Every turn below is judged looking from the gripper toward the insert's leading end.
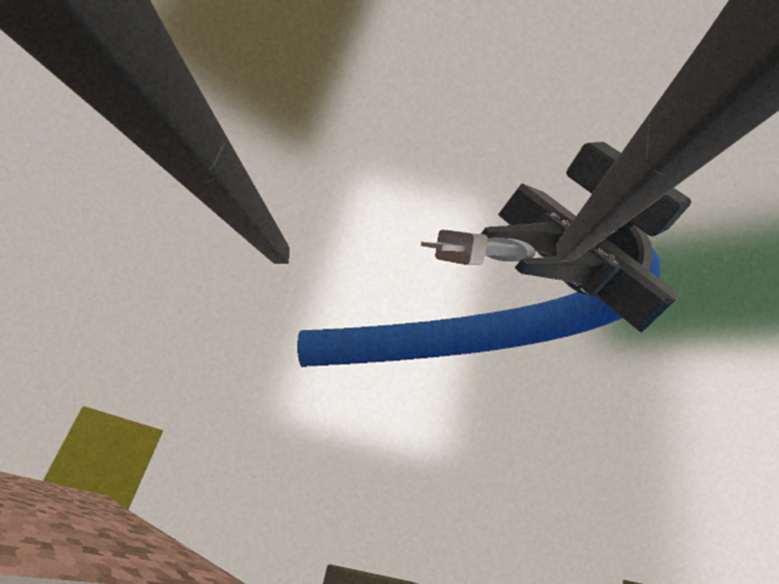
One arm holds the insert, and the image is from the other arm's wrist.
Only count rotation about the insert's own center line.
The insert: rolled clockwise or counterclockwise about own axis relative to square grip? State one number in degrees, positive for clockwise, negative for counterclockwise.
30

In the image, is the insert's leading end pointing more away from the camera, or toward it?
Toward

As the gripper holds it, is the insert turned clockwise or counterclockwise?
Clockwise
